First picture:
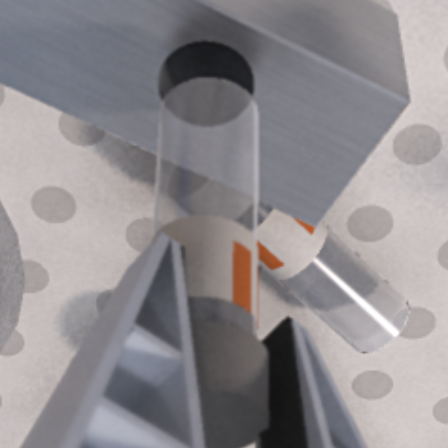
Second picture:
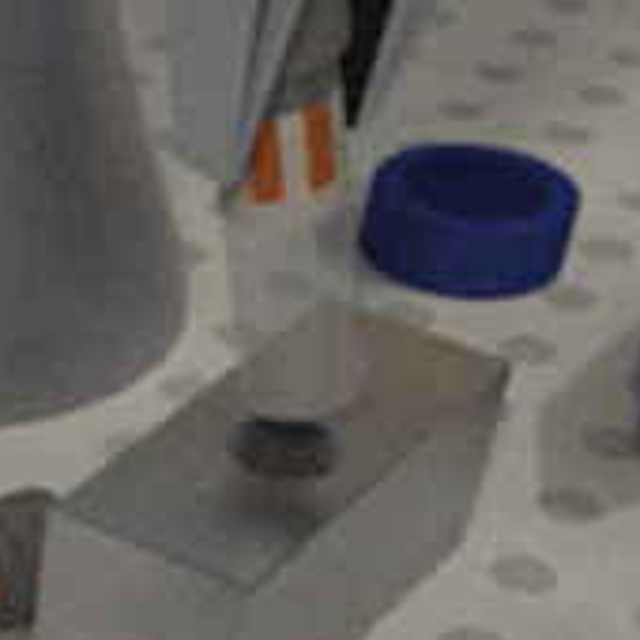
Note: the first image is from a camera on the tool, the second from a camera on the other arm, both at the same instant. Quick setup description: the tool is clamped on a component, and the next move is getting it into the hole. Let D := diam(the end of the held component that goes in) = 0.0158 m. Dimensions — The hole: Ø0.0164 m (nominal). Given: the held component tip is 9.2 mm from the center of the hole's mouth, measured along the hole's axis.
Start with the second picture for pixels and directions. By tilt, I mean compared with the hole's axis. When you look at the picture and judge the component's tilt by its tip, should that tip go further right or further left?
The tip should go further left.
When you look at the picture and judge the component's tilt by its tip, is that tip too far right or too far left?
The tip is too far right.
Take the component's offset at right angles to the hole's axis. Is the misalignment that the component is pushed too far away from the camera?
No
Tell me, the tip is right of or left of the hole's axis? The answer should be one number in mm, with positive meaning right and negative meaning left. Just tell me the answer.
1.0
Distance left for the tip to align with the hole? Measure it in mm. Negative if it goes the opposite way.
1.0
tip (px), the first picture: x=208, y=108
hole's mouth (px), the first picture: x=205, y=84
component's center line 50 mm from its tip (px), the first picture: x=200, y=372
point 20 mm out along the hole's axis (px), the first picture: x=199, y=150
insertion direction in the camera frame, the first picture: [0.07, -0.66, 0.75]
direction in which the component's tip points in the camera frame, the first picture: [0.04, -0.83, 0.56]
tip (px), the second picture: x=304, y=393
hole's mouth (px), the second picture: x=285, y=447
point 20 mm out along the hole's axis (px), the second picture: x=311, y=316
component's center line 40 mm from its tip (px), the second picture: x=274, y=111
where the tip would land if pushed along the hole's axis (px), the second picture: x=292, y=451
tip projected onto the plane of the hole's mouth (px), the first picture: x=211, y=80
